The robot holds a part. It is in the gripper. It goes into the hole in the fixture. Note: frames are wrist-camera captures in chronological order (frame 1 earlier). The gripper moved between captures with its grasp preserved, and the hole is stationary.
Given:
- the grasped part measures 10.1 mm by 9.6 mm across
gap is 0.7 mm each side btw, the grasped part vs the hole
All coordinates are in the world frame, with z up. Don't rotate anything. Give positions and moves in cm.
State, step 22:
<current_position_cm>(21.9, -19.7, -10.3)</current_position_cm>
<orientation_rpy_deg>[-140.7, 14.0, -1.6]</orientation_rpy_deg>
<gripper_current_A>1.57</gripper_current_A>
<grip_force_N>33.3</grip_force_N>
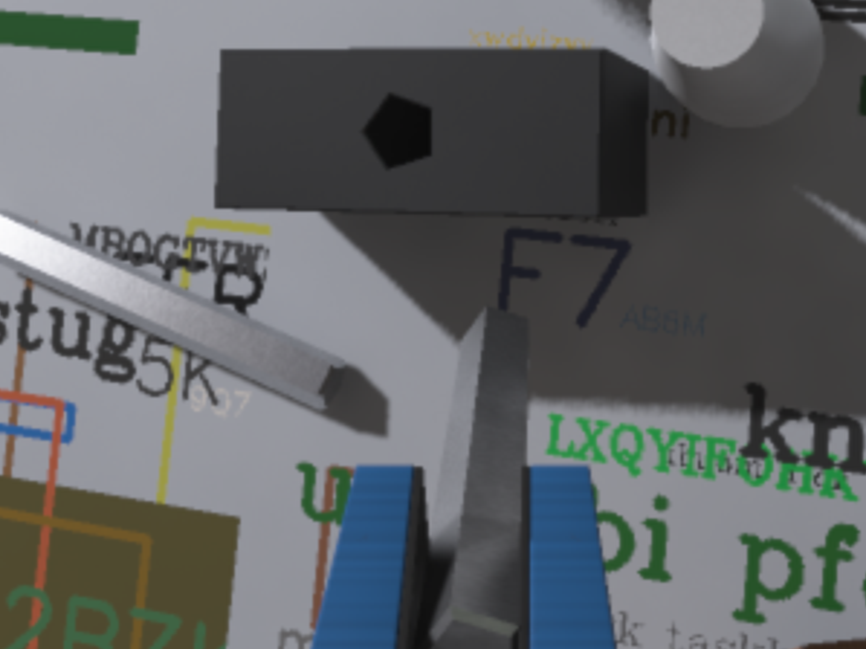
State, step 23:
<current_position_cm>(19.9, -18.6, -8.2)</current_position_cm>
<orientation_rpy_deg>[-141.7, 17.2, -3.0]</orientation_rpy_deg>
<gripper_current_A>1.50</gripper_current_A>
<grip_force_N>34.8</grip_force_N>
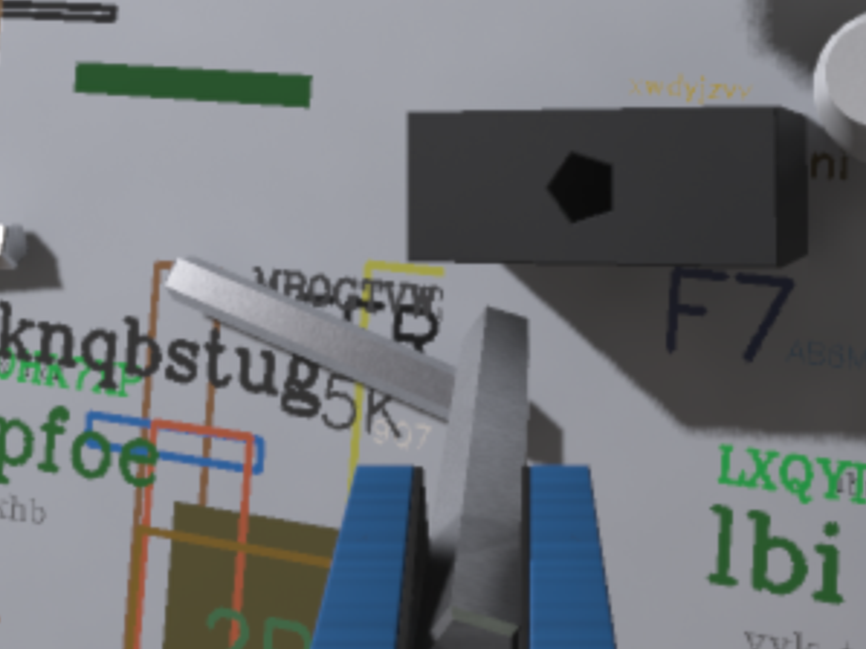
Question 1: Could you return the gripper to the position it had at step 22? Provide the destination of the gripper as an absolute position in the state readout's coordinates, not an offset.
(21.9, -19.7, -10.3)
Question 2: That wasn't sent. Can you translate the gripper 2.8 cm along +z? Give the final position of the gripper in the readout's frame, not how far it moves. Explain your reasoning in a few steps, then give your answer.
Now at (19.9, -18.6, -8.2)
Move by (0.0, 0.0, 2.8)
x: 19.9 + 0.0 = 19.9
y: -18.6 + 0.0 = -18.6
z: -8.2 + 2.8 = -5.4
Answer: (19.9, -18.6, -5.4)
